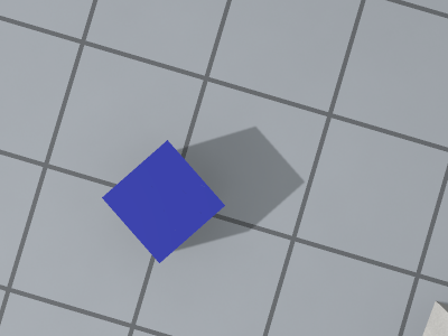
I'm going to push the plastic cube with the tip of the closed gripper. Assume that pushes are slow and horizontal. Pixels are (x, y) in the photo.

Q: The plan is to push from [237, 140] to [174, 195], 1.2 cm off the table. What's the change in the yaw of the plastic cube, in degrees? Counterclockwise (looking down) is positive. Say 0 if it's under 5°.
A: 0
